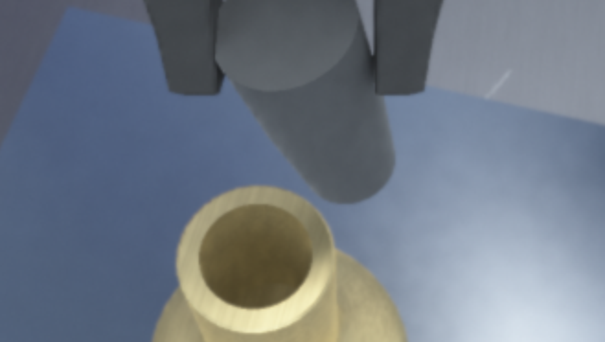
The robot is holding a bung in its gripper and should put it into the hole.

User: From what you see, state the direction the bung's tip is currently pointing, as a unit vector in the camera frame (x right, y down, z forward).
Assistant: [0.22, 0.44, 0.87]
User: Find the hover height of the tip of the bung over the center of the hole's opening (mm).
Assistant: 8.7 mm
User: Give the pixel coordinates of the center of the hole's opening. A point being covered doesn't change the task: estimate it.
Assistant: [255, 255]
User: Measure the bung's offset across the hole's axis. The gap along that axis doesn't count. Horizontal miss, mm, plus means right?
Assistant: 13.5 mm
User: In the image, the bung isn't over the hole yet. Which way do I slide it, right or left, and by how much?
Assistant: Left, 13.5 mm
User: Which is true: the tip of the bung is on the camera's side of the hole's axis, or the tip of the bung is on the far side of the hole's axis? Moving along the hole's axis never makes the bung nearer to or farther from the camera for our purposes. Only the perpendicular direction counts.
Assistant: far side
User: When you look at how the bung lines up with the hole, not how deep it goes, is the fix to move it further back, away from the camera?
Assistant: No
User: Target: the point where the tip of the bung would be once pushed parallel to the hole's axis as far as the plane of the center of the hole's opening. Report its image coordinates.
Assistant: [349, 190]
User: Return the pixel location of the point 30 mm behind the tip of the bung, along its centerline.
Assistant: [285, 29]
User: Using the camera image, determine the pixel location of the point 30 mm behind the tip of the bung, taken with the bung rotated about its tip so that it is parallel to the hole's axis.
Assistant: [349, 25]
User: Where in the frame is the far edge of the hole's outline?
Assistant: [251, 204]
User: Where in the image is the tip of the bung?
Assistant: [349, 161]
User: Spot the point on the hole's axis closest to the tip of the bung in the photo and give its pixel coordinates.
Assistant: [249, 229]
